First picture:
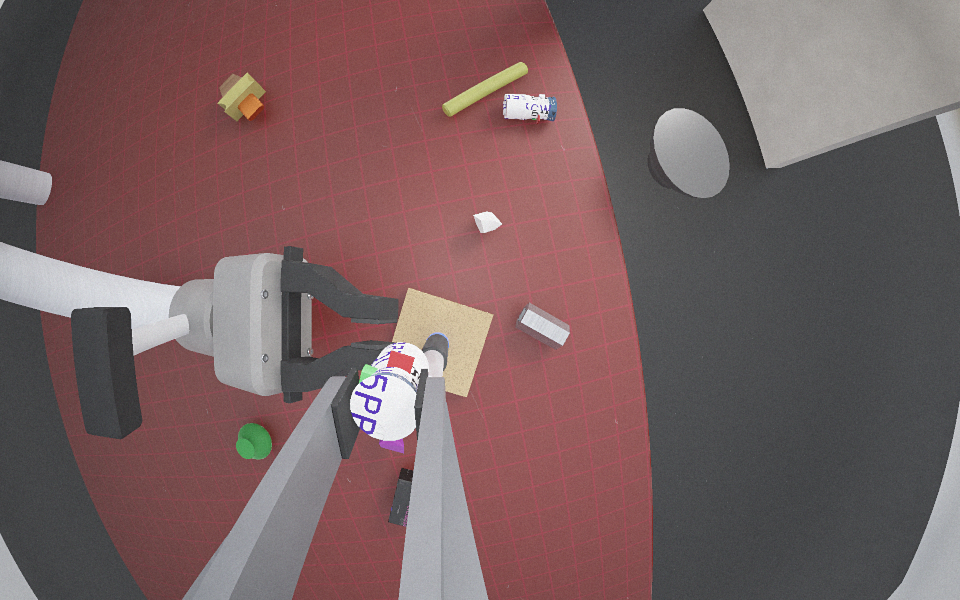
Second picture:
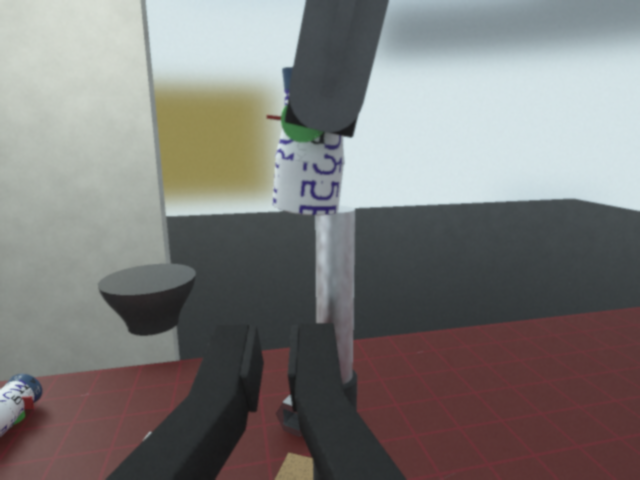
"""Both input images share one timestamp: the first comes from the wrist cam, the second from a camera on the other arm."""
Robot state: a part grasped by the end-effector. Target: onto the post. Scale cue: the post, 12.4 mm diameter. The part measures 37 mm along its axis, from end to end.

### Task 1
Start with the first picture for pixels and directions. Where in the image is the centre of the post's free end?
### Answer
x=423, y=390
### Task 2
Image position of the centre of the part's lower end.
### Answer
x=402, y=367
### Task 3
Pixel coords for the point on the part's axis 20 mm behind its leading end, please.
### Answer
x=394, y=386
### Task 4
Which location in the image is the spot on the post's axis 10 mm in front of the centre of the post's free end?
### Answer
x=421, y=397
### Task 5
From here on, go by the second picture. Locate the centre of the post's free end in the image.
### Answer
x=335, y=208
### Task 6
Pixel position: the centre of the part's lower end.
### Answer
x=305, y=208
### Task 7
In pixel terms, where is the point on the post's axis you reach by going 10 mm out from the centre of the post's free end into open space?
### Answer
x=335, y=176
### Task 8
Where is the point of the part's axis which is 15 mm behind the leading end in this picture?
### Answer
x=310, y=156
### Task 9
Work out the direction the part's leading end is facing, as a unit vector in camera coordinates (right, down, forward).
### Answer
[-0.10, 0.97, 0.23]
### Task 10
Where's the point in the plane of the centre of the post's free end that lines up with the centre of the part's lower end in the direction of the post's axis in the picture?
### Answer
x=305, y=213
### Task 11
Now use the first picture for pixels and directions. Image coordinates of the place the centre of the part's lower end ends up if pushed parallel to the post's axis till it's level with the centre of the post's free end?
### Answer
x=403, y=366
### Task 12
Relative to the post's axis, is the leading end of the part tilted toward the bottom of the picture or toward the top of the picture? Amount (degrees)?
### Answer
6° up
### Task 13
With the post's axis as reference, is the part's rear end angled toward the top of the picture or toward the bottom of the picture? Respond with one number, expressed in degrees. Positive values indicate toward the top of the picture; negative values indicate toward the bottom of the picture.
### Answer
-6
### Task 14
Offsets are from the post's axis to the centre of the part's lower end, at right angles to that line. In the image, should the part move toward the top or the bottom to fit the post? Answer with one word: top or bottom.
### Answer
bottom
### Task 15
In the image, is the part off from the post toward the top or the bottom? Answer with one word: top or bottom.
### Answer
top
